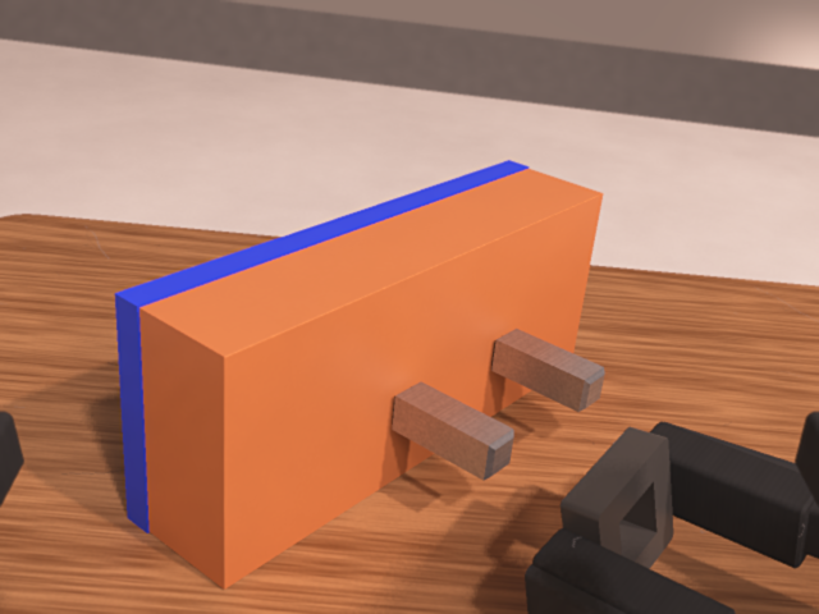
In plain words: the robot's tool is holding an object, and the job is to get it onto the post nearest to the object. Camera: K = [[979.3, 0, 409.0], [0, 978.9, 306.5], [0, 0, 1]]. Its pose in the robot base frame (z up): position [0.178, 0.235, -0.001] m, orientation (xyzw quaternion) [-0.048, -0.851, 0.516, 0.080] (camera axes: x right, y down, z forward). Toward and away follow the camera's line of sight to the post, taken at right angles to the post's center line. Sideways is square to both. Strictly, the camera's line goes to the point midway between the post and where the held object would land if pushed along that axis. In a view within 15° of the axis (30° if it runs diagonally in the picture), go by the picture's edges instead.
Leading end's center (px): (601, 513)
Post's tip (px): (502, 456)
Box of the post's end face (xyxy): [491, 437, 514, 476]
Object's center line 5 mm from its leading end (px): (627, 523)
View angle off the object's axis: 65 degrees
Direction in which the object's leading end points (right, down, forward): [-0.75, -0.20, 0.63]
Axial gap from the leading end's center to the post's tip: 21.3 mm
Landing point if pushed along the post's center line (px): (500, 459)
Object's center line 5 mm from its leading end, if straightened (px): (626, 527)
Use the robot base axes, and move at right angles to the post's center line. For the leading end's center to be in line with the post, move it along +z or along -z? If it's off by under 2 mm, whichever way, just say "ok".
ok
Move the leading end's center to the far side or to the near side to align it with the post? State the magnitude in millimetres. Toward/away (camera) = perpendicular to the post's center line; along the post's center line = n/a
Far side, 0.5 mm
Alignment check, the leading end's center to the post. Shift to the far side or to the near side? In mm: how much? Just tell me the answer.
Far side, 0.5 mm
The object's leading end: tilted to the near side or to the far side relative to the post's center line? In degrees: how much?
Far side, 7 degrees
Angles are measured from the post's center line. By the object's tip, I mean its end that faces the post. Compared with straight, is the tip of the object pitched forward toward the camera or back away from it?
The tip is pitched back away from the camera.
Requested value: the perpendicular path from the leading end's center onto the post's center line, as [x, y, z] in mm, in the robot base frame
[-0.6, -0.5, 0.2]
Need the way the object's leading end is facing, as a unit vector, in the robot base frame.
[0.63, -0.76, -0.17]
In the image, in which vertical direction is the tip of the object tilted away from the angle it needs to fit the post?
Down
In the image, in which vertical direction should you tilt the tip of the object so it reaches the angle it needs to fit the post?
Up
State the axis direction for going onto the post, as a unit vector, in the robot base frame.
[0.65, -0.76, 0.00]
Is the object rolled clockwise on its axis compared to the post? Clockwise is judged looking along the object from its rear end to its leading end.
No
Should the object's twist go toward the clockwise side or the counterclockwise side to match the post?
clockwise
